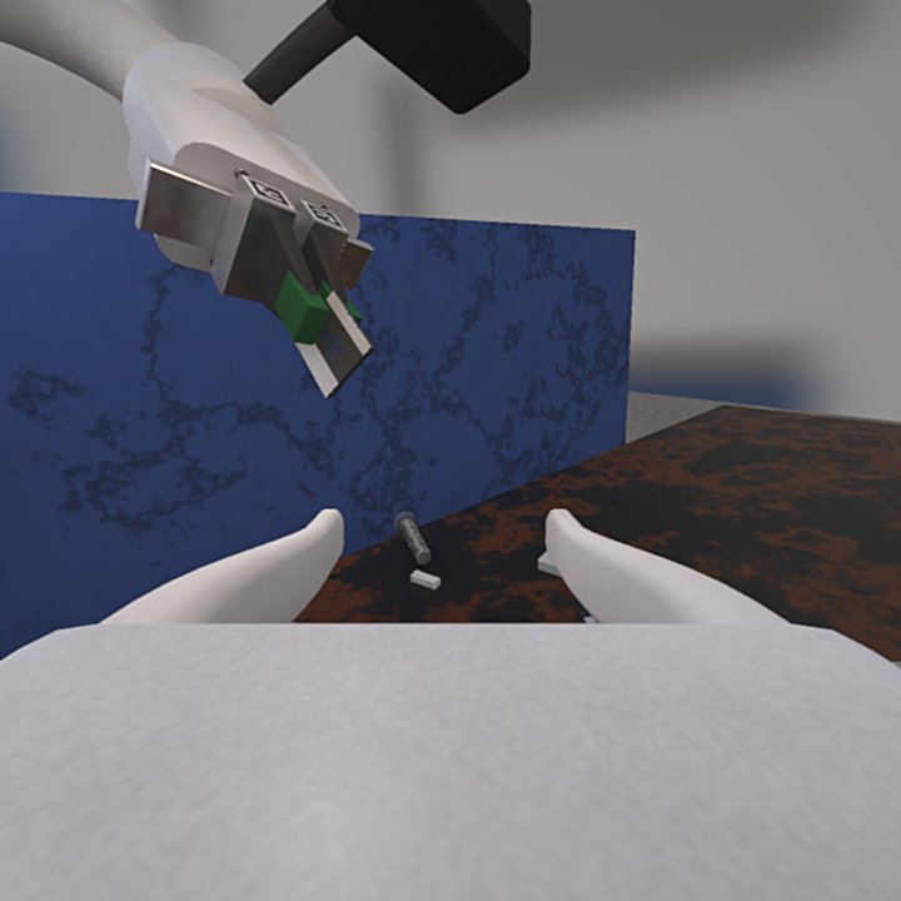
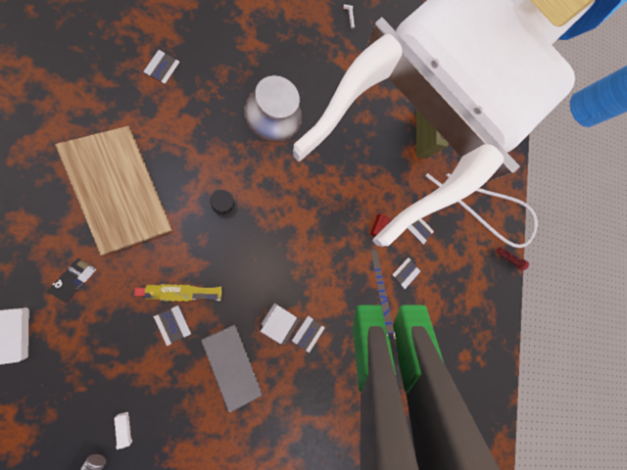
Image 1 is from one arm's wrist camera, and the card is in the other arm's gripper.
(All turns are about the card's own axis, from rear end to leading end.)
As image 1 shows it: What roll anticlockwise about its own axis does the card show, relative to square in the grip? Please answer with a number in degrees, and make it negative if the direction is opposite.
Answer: -15.6
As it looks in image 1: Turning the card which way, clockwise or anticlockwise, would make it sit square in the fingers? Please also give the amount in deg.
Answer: anticlockwise, 15.6°
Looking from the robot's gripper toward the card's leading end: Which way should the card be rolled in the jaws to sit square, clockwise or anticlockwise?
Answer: clockwise
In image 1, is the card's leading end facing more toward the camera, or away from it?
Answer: toward
